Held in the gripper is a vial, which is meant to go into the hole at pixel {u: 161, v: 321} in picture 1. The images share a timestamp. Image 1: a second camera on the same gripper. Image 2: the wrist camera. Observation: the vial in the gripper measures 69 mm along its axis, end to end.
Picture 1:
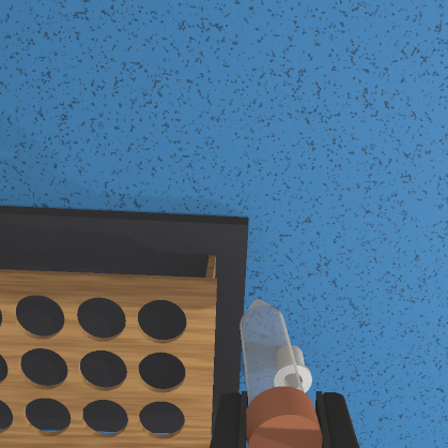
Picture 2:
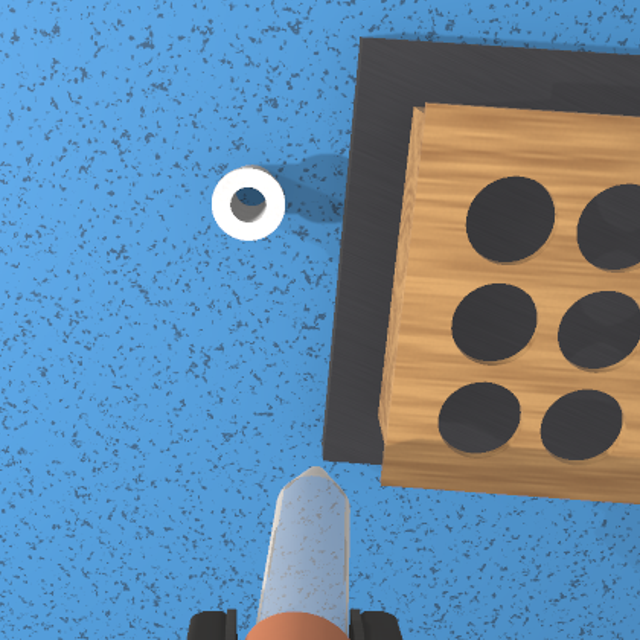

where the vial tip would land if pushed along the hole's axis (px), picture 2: (315, 459)
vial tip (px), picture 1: (258, 303)
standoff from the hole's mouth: 6 mm
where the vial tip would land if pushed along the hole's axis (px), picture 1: (257, 295)
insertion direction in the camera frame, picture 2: [0.03, -0.30, 0.95]
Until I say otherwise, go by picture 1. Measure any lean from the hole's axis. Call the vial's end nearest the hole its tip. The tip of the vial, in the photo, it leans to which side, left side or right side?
left
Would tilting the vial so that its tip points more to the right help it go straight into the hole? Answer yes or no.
yes
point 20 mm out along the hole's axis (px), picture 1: (152, 352)
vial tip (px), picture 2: (316, 473)
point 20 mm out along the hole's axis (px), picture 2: (501, 465)
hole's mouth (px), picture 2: (480, 420)
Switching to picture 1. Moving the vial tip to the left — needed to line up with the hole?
yes
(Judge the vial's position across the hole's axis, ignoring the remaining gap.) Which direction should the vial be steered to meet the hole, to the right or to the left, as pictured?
It should be steered to the left.
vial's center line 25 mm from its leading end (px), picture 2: (310, 537)
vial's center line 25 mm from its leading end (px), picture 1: (265, 342)
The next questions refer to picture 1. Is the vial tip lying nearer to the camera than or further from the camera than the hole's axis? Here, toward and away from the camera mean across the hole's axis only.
nearer
